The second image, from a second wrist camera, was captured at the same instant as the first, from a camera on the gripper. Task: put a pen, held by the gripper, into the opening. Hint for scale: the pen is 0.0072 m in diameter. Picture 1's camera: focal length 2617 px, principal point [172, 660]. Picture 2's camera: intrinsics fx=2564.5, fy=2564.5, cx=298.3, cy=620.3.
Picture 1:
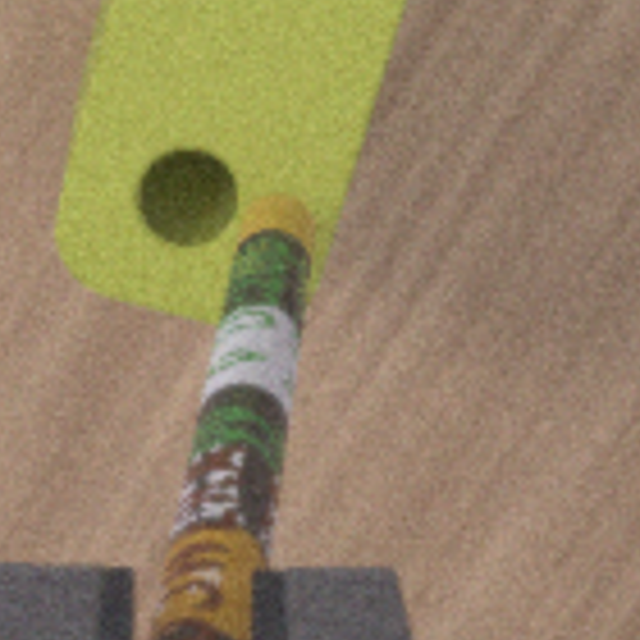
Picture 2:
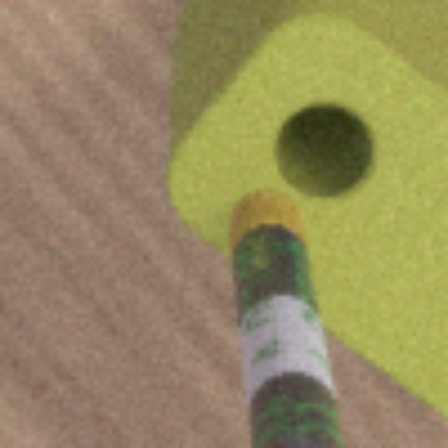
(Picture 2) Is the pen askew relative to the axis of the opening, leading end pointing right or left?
Left

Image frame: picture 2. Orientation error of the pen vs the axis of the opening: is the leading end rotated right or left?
Left

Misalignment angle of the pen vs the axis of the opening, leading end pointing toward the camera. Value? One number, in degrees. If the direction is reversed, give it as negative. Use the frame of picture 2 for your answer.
-4

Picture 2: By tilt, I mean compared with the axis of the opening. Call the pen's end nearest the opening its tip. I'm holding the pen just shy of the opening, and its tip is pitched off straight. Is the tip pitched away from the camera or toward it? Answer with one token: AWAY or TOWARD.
AWAY

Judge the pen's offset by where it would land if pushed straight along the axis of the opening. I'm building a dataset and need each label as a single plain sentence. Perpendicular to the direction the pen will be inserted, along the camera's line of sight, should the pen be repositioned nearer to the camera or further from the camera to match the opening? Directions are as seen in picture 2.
It should be repositioned nearer to the camera.

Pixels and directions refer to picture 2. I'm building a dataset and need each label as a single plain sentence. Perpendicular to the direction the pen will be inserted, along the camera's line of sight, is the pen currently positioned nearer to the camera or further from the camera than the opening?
It is positioned further from the camera.
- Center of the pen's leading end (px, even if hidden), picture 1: [279, 227]
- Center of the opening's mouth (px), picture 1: [188, 200]
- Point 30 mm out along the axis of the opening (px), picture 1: [186, 306]
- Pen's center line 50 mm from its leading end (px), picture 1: [243, 421]
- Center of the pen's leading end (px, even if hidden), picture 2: [264, 222]
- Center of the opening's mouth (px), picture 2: [323, 153]
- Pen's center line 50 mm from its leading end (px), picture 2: [292, 409]
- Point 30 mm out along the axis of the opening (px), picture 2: [334, 273]
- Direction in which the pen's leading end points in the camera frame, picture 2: [-0.06, -0.44, 0.90]
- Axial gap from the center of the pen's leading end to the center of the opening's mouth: 0.4 mm
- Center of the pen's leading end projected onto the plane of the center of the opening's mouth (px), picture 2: [264, 221]
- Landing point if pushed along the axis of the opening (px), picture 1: [278, 225]

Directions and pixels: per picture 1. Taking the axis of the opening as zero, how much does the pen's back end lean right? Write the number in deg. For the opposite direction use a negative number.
-5

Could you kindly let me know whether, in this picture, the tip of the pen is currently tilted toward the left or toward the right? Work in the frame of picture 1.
The tip is tilted toward the right.
